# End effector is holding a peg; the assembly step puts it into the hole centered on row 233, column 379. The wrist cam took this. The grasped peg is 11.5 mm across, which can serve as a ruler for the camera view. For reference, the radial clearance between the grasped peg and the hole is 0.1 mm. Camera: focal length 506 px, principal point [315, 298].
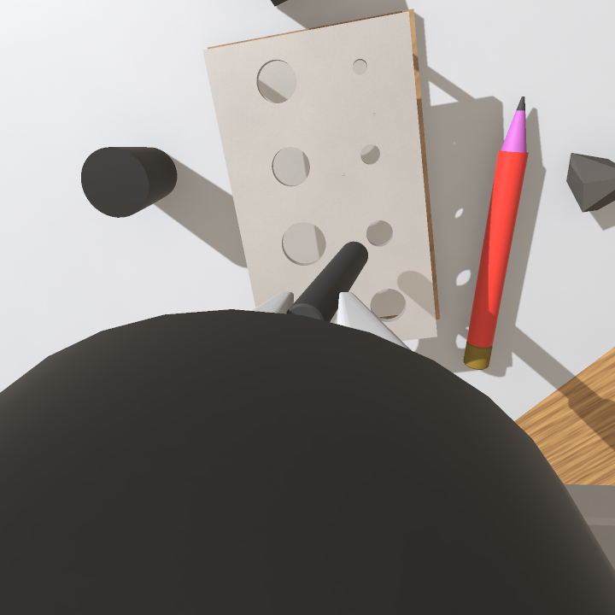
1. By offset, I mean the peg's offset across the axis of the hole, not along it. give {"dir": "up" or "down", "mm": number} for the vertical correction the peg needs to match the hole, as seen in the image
{"dir": "up", "mm": 4}

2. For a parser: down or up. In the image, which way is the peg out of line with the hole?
down

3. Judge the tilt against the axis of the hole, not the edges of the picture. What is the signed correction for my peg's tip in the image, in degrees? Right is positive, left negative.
-11°

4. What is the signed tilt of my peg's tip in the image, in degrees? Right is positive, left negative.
11°

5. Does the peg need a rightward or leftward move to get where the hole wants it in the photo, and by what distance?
Rightward, 11 mm

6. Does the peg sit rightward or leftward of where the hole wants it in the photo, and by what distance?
Leftward, 11 mm

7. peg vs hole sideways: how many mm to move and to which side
11 mm, right
